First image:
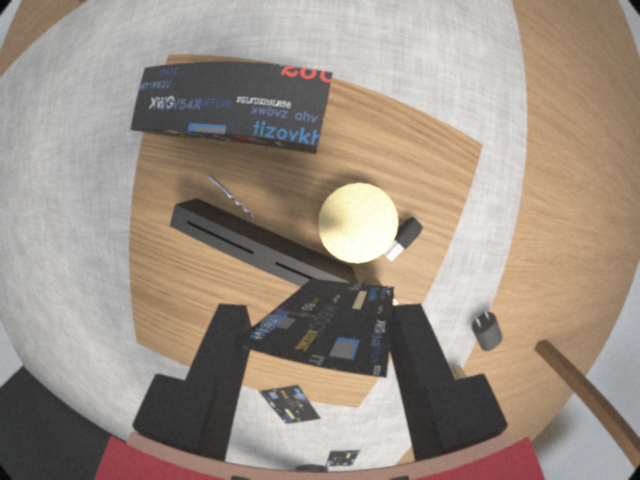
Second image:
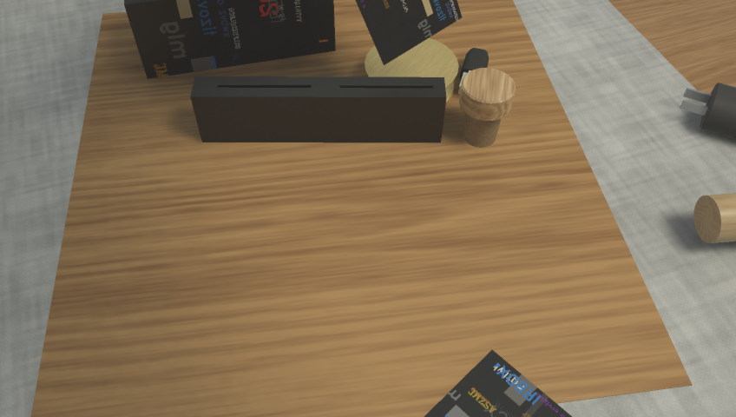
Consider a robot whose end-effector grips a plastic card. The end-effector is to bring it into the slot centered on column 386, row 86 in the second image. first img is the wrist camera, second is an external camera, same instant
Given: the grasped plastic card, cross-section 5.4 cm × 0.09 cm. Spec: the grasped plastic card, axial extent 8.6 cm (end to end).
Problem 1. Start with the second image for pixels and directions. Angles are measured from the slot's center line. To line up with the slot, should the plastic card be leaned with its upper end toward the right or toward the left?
Its upper end should be leaned toward the right.
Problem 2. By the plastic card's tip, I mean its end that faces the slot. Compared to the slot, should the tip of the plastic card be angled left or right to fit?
Left.
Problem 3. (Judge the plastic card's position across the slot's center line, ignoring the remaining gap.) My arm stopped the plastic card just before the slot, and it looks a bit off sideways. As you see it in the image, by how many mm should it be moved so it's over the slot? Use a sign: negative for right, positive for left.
+20 mm
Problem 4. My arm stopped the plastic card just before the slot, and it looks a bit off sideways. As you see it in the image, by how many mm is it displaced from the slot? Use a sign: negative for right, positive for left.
-20 mm
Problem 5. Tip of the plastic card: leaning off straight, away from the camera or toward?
Away
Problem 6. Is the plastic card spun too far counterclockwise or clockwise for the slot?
Counterclockwise
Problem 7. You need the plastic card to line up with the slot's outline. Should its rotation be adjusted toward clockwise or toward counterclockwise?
It should be adjusted toward clockwise.
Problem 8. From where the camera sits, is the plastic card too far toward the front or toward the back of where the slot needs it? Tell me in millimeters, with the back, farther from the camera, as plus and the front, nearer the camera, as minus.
+18 mm
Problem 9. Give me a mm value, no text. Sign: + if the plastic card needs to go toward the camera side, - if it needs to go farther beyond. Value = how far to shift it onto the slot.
18
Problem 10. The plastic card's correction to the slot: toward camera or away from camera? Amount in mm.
Toward camera, 18 mm.
